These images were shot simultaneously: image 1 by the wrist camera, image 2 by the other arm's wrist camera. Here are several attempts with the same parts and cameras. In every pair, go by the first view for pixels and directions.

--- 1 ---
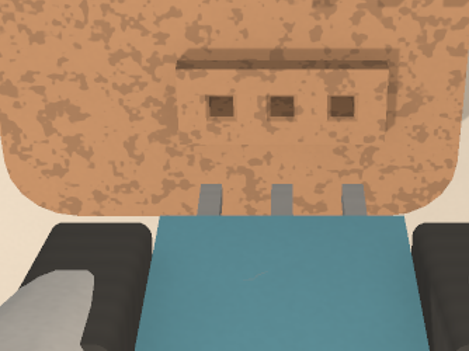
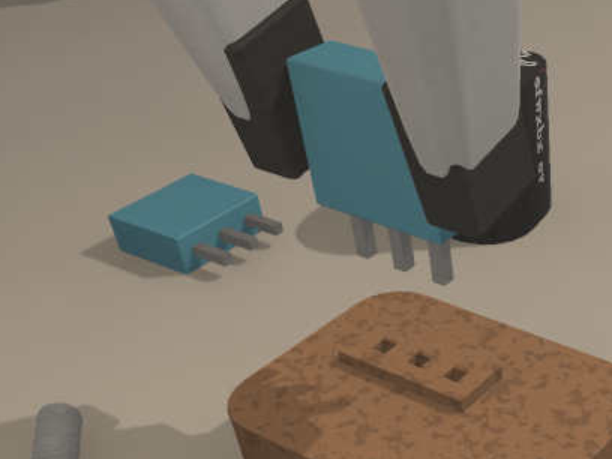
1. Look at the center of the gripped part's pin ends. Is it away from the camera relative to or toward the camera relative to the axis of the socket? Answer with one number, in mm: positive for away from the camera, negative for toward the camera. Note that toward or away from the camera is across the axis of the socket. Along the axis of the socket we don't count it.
0
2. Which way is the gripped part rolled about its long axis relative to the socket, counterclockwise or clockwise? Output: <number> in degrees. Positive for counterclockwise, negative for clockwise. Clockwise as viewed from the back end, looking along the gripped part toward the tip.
0
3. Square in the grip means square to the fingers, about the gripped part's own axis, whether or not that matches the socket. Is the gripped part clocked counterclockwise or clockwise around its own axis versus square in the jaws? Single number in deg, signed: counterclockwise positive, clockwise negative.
0
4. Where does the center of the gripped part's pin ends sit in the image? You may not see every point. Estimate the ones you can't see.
(282,192)
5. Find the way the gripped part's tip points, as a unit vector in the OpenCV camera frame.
[0.00, -0.43, 0.90]

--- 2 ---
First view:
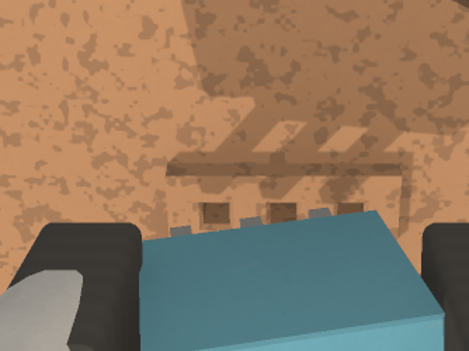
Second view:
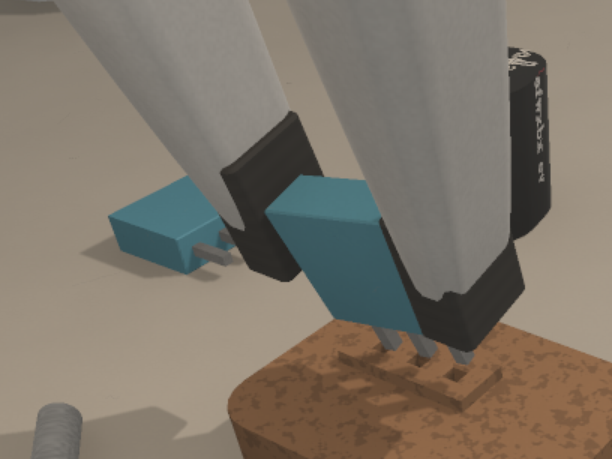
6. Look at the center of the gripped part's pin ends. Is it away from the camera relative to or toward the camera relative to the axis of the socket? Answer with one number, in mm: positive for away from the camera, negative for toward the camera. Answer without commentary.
-1
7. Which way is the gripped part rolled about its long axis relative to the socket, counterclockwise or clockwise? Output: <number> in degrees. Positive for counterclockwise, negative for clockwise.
3
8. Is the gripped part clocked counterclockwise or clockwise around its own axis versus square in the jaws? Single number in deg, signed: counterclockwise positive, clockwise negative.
4
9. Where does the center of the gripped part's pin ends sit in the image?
(250,227)
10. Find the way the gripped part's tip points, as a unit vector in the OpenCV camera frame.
[-0.16, -0.18, 0.97]

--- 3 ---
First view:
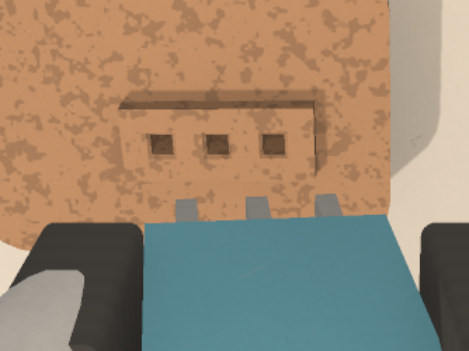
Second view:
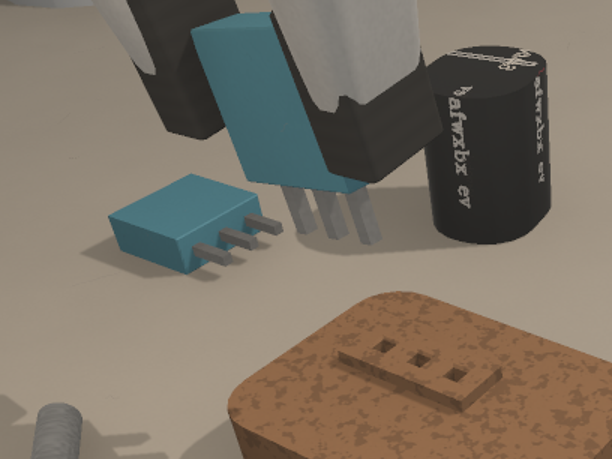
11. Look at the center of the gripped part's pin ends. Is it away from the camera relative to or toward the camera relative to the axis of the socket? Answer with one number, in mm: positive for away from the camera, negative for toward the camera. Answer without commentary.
-7
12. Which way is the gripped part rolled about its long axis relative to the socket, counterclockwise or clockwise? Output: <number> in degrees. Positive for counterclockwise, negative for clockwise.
-5
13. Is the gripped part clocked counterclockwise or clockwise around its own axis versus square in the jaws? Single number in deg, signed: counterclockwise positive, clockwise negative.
-2
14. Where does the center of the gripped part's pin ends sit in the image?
(256,205)
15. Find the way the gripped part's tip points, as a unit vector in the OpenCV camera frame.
[-0.13, -0.34, 0.93]

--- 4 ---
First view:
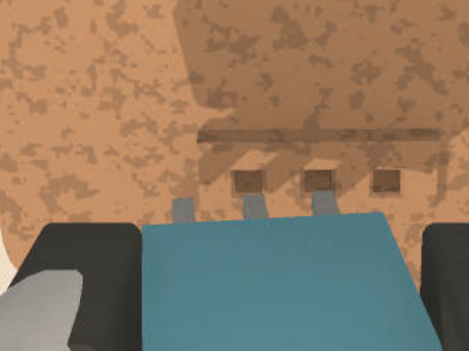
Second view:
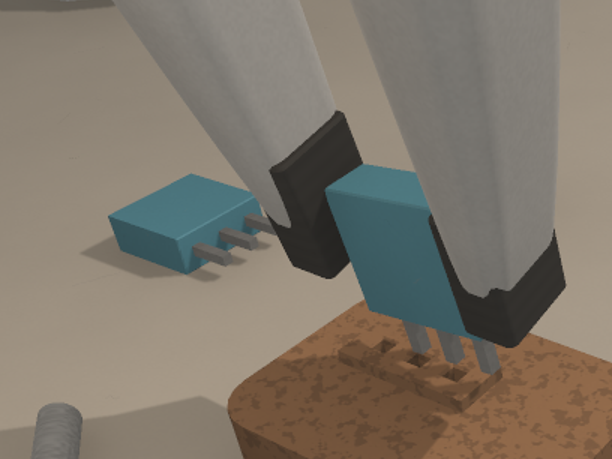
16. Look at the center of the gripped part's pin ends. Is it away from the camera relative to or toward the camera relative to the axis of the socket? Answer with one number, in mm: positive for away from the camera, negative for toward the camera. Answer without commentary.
1
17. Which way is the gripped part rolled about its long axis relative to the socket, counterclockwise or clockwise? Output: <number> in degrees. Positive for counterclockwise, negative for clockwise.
-3
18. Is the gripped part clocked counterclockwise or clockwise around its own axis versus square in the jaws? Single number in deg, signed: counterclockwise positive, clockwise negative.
-2
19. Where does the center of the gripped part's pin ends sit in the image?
(253,203)
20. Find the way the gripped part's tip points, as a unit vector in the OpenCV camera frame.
[-0.14, -0.35, 0.92]

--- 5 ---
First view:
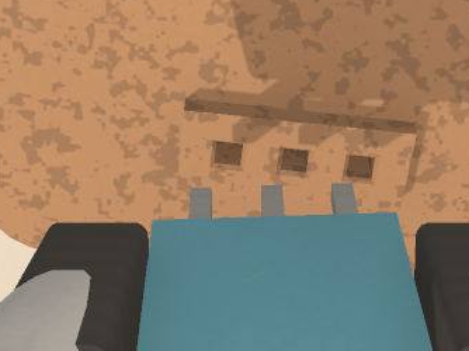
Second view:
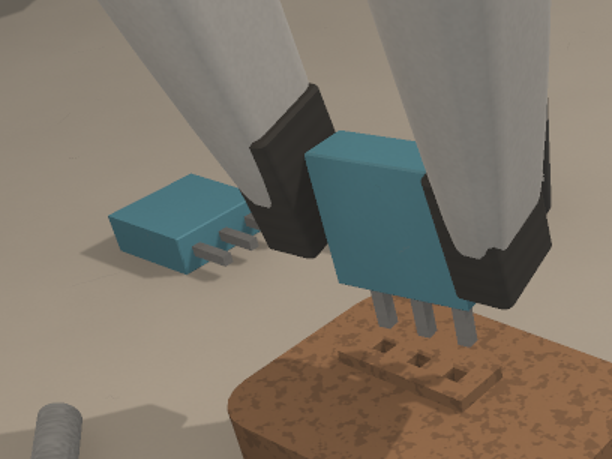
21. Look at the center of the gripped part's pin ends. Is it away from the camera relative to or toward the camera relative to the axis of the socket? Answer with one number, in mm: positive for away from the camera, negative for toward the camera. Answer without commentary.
0
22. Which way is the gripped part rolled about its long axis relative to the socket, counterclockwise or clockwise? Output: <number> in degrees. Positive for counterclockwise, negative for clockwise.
7
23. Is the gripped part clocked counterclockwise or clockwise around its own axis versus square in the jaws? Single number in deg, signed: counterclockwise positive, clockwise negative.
0
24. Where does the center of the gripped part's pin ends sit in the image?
(271,193)
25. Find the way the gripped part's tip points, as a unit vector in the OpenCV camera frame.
[-0.05, -0.42, 0.90]

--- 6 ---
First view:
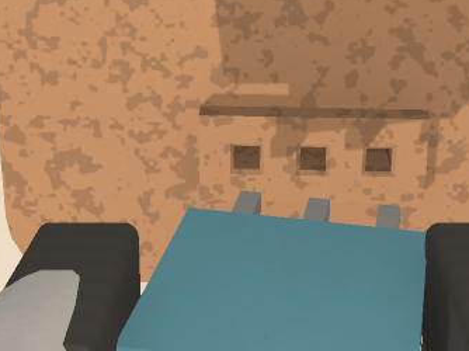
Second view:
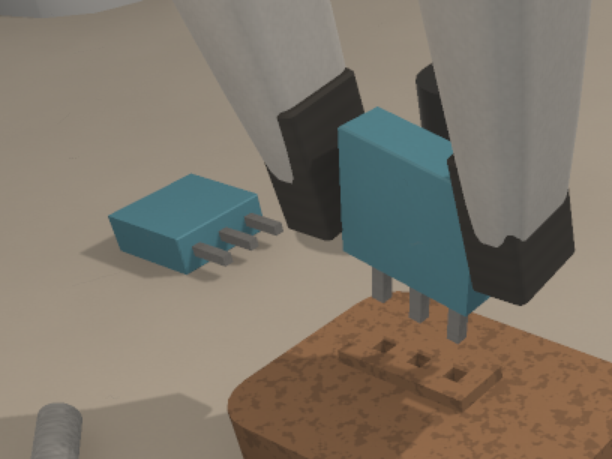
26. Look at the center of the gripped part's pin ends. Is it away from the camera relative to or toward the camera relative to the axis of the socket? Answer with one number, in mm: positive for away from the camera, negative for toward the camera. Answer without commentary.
2
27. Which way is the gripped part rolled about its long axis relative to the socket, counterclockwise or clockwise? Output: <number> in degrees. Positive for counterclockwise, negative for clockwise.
1
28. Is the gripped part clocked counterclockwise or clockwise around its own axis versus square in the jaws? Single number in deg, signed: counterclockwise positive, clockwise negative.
0
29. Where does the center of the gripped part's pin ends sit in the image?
(319,207)
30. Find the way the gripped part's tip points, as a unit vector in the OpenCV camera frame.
[0.19, -0.32, 0.93]
